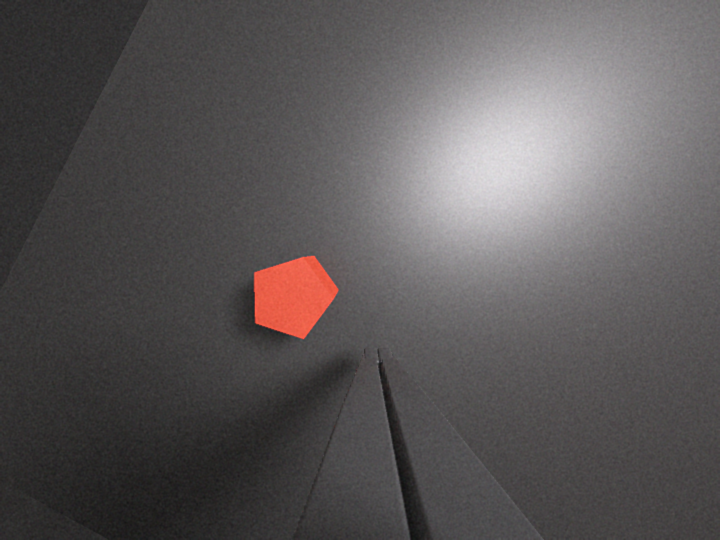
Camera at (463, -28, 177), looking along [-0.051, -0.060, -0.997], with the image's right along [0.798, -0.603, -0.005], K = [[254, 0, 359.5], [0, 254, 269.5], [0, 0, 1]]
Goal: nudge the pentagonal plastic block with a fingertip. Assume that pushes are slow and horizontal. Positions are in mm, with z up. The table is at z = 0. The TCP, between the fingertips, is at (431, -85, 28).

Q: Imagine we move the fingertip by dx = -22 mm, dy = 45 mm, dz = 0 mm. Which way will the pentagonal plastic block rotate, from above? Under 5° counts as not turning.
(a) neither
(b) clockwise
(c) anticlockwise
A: b

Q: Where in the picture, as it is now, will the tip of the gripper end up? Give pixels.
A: (302, 320)

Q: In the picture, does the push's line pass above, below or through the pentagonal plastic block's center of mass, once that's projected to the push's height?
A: Below it

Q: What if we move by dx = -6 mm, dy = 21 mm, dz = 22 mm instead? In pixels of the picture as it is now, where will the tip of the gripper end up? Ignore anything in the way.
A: (346, 350)

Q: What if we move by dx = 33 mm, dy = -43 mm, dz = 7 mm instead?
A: (468, 387)

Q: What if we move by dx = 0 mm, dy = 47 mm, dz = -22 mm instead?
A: (333, 290)

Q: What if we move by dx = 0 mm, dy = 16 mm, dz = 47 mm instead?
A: (361, 376)

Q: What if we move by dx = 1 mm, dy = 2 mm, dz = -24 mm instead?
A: (374, 340)

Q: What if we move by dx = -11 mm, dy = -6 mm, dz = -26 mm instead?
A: (367, 358)
